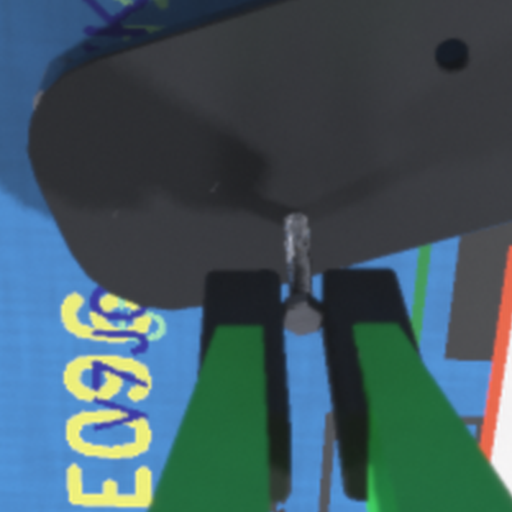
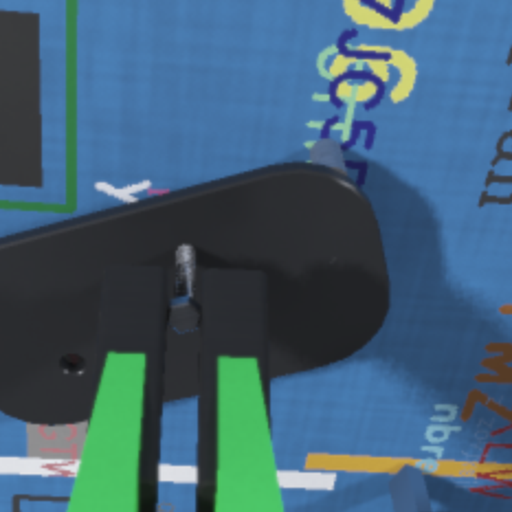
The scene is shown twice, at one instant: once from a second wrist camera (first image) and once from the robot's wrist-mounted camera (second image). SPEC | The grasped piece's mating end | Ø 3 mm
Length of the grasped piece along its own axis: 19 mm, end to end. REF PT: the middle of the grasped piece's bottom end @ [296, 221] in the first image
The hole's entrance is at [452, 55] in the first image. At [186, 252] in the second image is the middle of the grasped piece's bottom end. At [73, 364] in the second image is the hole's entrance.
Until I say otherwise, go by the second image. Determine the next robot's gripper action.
Tilt the grasped piece's tail end 4° away from the camera, pivoting on its tip. Shift the grasped piece 17.3 mm left and 24.4 mm away from the camera. Then slide it straight in.
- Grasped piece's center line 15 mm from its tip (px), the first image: [301, 296]
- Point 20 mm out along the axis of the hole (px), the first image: [474, 133]
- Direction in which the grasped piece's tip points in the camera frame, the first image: [-0.01, -0.51, 0.86]
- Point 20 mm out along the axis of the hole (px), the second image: [63, 444]
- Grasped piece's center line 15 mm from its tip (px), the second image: [184, 302]
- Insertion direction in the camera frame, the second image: [-0.01, -0.67, 0.74]
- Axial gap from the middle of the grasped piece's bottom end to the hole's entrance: 0.3 mm
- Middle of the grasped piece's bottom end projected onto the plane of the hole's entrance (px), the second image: [186, 251]
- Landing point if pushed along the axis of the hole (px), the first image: [295, 220]
